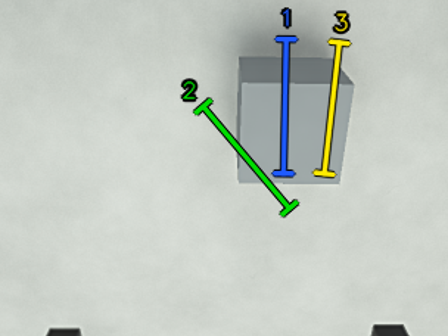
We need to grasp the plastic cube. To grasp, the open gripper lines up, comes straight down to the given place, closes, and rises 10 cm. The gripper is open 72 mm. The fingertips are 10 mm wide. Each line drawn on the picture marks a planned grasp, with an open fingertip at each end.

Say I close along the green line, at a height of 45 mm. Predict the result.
It slips out as the fingers close.
